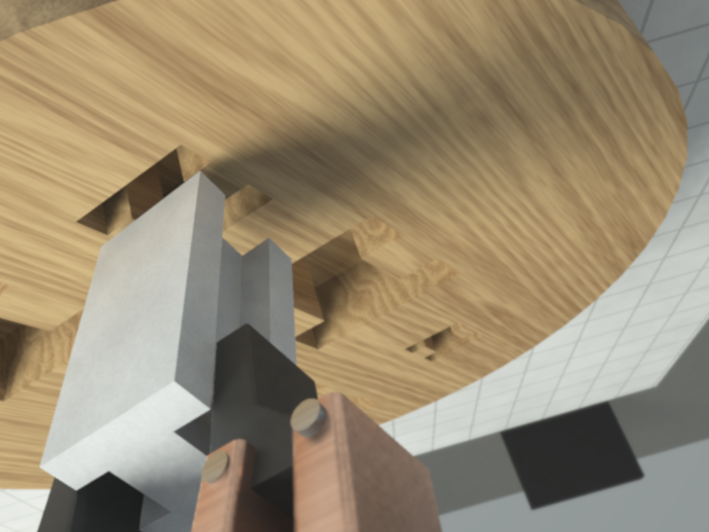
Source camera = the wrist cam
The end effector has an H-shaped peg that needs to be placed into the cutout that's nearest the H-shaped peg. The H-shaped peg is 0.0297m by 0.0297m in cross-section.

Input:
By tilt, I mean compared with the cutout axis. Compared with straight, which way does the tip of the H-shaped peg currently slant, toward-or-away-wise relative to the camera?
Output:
Away from the camera
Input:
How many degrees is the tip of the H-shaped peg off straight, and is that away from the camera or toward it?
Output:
23°, away from the camera
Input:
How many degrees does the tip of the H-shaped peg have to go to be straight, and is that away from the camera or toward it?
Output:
23°, toward the camera
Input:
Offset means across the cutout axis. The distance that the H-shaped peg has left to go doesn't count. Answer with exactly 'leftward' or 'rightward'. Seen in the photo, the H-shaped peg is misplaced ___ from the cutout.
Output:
rightward
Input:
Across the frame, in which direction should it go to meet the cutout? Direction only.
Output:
left
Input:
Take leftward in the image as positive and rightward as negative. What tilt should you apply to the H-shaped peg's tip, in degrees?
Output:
11°
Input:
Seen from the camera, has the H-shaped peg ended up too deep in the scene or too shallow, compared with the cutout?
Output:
Too deep
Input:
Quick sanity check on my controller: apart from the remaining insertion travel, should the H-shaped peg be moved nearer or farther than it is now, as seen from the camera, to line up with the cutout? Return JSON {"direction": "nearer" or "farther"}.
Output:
{"direction": "nearer"}
